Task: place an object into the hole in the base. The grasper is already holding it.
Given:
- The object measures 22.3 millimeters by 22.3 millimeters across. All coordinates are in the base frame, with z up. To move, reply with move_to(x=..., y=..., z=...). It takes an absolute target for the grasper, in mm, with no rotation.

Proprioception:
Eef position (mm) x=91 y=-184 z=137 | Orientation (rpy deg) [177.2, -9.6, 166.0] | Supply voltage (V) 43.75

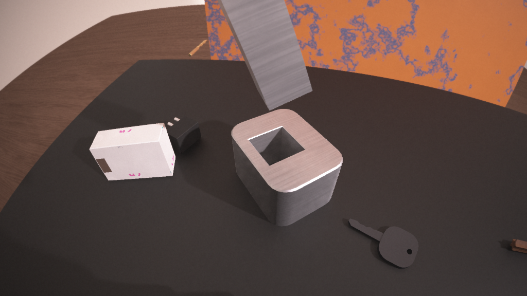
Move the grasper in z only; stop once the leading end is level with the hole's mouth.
move_to(x=91, y=-184, z=96)
